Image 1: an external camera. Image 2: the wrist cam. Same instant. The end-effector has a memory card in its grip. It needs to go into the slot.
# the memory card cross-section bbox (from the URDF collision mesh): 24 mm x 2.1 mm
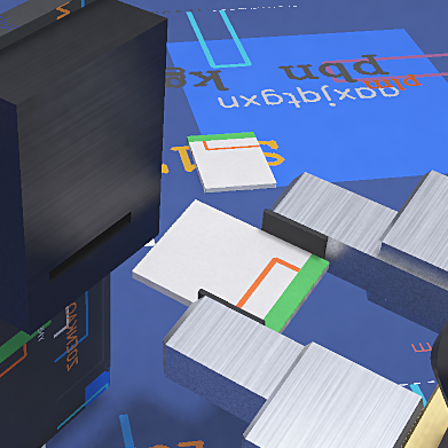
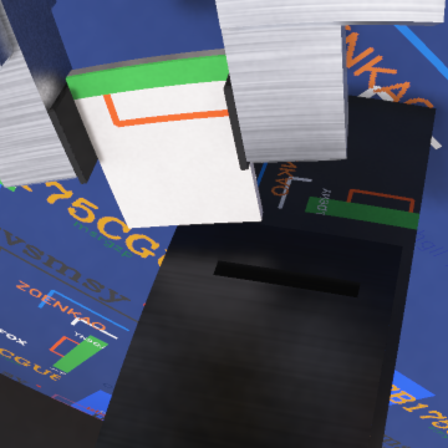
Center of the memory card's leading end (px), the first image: (164, 237)
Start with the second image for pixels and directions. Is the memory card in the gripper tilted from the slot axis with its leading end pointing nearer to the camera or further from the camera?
Nearer
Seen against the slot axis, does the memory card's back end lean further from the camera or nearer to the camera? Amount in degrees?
5.5° further
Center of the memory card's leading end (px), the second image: (194, 220)
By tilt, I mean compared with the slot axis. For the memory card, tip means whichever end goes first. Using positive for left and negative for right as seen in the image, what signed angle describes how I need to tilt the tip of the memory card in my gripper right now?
1.9°
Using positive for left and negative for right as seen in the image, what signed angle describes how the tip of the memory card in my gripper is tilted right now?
-1.9°
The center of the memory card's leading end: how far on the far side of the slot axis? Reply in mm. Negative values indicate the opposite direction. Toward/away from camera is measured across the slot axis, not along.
13
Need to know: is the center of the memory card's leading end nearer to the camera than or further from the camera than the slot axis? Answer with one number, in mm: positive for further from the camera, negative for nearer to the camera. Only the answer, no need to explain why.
13
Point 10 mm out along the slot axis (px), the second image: (281, 241)
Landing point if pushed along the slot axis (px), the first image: (144, 227)
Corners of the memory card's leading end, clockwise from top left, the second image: (132, 220), (263, 213), (261, 221), (129, 229)
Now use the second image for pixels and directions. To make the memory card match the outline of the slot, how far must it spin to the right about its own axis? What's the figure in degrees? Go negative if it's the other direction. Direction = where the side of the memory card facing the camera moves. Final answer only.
-9.2
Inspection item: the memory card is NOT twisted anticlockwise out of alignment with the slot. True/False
False
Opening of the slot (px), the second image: (285, 278)
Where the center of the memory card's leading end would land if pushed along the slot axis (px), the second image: (199, 238)
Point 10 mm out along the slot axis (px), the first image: (131, 267)
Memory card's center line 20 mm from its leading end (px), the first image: (247, 278)
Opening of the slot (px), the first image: (91, 246)
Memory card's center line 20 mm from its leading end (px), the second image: (164, 128)
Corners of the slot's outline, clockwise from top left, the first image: (48, 272), (131, 211), (130, 223), (49, 284)
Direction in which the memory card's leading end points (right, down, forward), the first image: [-0.82, -0.41, 0.40]
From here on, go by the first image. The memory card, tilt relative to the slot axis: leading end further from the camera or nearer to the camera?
Nearer
